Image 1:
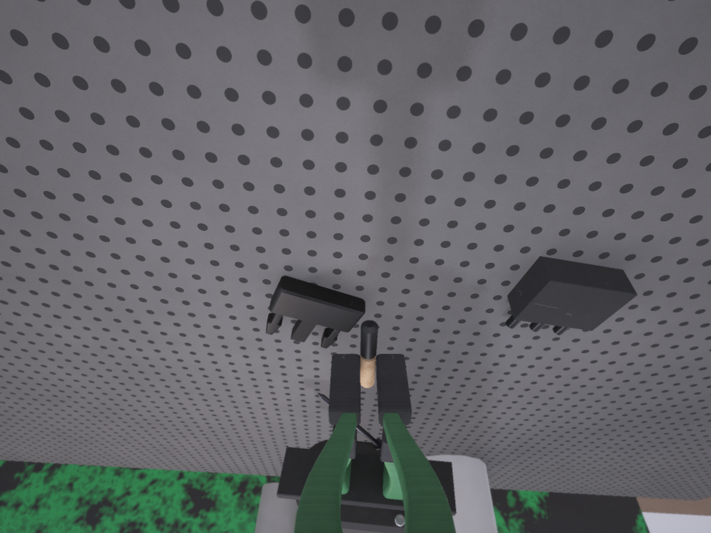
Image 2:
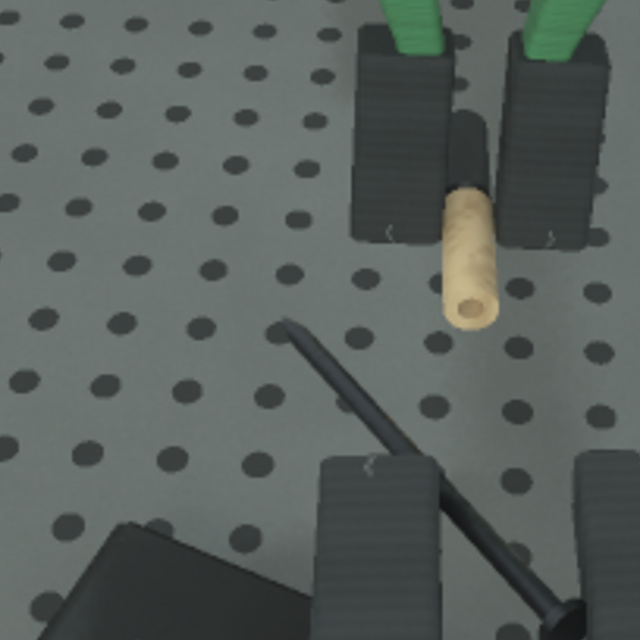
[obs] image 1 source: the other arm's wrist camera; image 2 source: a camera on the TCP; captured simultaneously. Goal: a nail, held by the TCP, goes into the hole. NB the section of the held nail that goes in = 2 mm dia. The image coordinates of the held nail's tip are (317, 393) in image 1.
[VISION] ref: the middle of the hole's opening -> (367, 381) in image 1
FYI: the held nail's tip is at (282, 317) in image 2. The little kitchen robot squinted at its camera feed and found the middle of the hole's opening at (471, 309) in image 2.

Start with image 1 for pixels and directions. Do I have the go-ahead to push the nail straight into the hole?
Not yet. Tilt the nail's tail end 33 degrees left and 7 degrees away from the camera, pivoting on its tip. Shift the nail 17.8 mm right and 1.0 mm away from the camera. Then guide it straight in.
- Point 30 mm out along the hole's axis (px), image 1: (365, 421)
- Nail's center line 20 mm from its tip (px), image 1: (348, 419)
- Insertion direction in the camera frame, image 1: [0.00, -0.75, -0.66]
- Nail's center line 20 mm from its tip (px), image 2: (399, 445)
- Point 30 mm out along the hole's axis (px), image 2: (482, 558)
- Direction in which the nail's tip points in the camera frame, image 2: [-0.54, -0.45, 0.71]
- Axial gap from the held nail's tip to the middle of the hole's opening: 4.6 mm
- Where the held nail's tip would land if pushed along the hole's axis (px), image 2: (285, 285)
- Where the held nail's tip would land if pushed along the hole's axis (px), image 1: (317, 386)
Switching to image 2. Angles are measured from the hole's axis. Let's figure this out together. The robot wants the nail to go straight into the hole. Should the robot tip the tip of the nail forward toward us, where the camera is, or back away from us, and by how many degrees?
Forward toward us, 4 degrees.
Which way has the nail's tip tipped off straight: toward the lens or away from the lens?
Away from the lens, by 4°.
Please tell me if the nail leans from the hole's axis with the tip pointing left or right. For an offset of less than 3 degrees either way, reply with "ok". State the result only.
Left
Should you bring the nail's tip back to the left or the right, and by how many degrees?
The right, 33°
